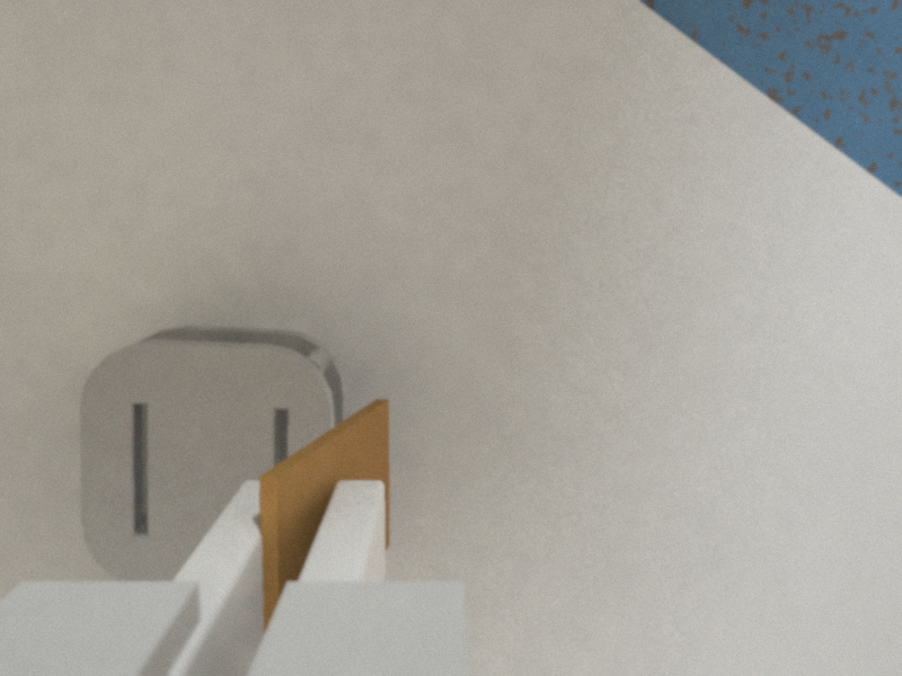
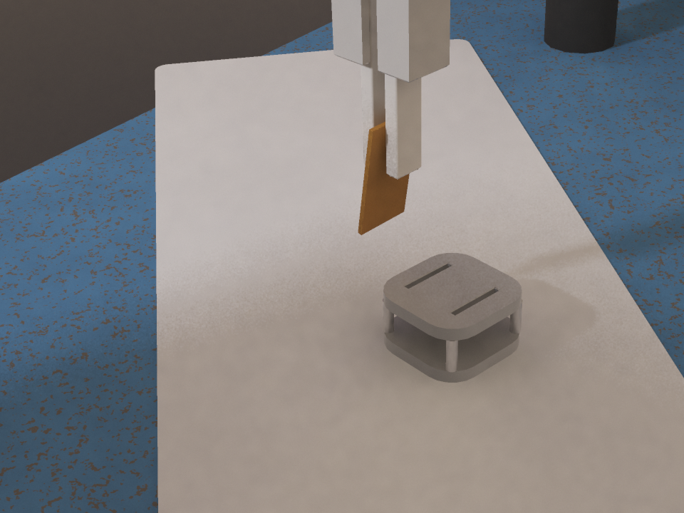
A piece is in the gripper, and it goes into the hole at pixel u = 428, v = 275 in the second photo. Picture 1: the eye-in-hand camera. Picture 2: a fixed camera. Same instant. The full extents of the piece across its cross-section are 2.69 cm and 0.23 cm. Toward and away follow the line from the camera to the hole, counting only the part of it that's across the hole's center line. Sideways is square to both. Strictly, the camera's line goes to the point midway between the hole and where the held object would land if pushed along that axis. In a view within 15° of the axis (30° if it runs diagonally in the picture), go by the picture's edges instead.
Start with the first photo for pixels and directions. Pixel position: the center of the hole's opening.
(280, 475)
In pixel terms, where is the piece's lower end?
(383, 472)
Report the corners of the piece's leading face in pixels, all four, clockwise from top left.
(377, 398), (389, 399), (389, 545), (377, 544)
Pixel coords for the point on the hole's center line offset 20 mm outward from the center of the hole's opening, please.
(260, 506)
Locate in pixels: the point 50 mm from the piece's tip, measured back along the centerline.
(284, 567)
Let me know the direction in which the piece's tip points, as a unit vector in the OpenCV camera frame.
[0.19, -0.11, 0.98]
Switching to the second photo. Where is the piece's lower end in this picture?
(381, 222)
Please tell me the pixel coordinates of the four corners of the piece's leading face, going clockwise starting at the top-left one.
(357, 233), (400, 209), (404, 212), (361, 235)
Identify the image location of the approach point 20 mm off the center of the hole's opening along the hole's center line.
(428, 236)
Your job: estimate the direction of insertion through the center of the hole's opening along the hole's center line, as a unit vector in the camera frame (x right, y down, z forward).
[0.04, 0.85, 0.53]
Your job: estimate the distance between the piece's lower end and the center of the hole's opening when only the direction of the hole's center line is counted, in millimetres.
21.1 mm
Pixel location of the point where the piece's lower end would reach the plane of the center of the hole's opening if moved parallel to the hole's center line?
(382, 262)
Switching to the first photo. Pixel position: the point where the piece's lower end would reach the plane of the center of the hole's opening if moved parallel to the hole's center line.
(390, 443)
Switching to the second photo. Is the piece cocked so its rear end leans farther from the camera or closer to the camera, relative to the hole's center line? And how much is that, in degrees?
Closer, 9°
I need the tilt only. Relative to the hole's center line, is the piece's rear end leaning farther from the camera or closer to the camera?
Closer
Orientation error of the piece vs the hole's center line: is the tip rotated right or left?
Left
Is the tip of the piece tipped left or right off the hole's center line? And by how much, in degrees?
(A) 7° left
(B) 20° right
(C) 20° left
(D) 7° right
A
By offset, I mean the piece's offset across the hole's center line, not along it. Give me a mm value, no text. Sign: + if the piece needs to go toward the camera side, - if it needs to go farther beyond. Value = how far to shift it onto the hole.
10.9
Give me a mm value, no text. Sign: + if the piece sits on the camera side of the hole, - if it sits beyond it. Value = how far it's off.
-10.9
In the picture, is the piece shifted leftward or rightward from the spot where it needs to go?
It's shifted leftward.
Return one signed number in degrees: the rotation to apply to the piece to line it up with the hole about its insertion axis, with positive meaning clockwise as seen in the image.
2
